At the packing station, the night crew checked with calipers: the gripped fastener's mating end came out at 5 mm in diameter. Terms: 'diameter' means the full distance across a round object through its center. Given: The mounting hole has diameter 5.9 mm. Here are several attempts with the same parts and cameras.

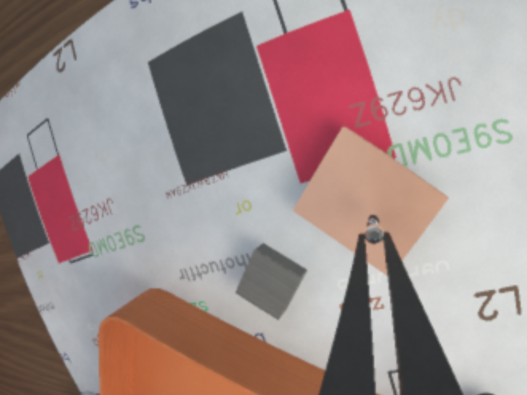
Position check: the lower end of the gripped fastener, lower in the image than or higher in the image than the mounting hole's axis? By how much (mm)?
Higher, 1.4 mm
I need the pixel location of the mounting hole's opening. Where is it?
(372,221)
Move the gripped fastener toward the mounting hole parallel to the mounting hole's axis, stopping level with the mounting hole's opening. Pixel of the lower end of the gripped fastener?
(375,218)

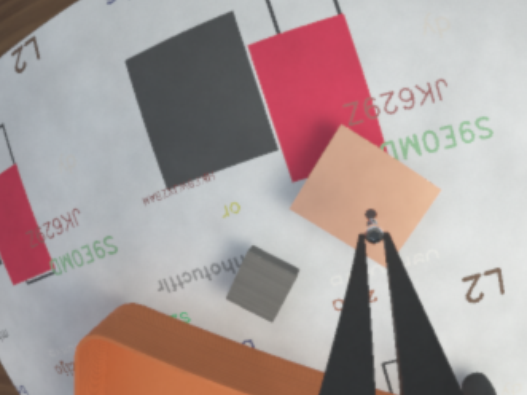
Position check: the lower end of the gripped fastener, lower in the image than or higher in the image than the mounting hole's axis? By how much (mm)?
0.0 mm
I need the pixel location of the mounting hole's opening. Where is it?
(370,214)
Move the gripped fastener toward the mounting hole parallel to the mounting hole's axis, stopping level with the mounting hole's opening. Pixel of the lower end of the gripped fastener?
(370,214)

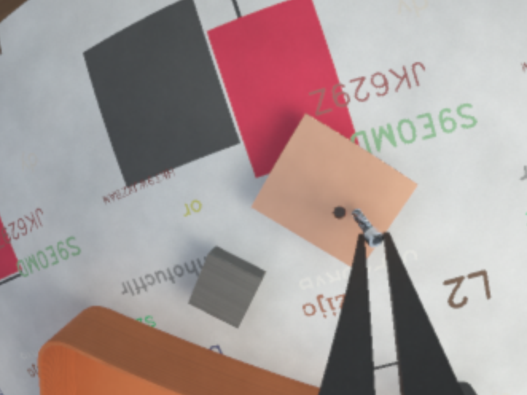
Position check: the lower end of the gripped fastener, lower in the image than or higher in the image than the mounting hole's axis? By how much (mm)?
Higher, 0.8 mm
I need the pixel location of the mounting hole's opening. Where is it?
(339,212)
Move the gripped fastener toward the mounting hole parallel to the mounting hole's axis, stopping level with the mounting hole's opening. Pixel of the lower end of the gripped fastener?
(355,211)

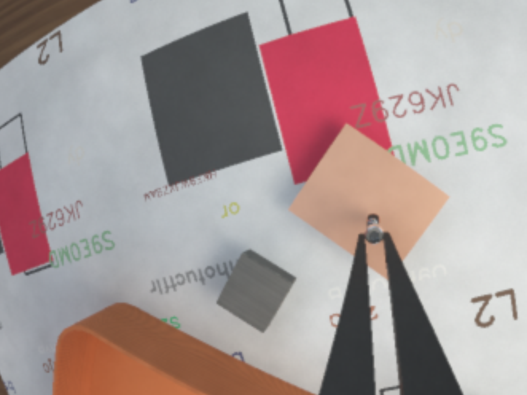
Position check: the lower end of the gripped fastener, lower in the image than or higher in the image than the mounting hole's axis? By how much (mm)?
Lower, 1.1 mm
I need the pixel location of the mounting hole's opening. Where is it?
(373,220)
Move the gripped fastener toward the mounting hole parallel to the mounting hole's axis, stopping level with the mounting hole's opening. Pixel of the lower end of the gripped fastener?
(372,222)

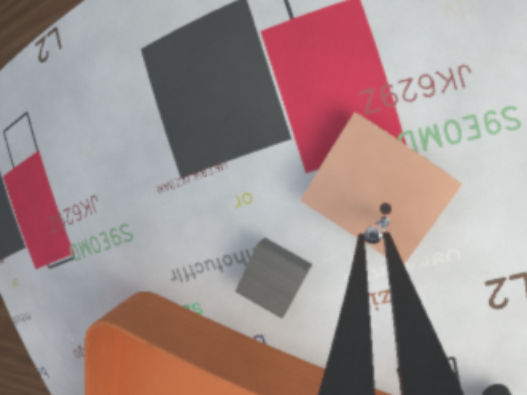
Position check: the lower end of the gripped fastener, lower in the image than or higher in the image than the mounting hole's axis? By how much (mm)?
Lower, 4.3 mm
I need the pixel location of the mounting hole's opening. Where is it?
(385,209)
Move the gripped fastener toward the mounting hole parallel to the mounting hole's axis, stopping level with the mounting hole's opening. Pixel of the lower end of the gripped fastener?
(385,217)

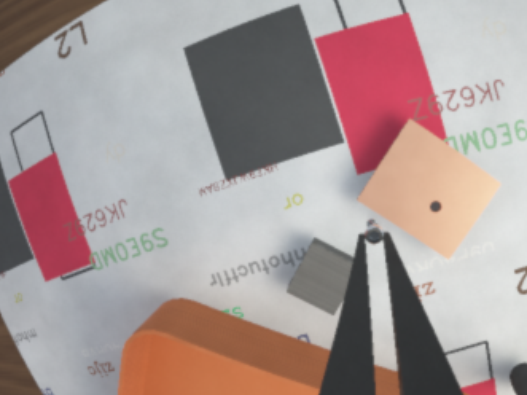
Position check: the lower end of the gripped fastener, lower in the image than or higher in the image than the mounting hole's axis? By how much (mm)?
Lower, 4.4 mm
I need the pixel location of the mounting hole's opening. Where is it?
(435,206)
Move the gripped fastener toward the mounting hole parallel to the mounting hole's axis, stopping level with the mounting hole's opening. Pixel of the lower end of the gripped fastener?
(369,213)

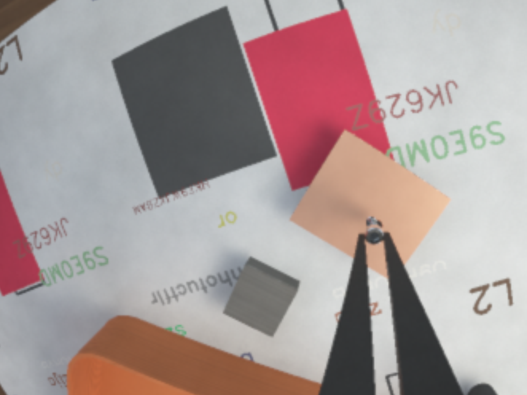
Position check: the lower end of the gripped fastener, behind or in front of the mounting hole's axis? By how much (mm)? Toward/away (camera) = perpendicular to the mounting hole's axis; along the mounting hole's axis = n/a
In front, 3.9 mm
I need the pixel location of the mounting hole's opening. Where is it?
(375,225)
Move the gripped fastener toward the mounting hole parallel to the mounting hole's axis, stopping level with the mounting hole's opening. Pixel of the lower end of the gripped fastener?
(370,218)
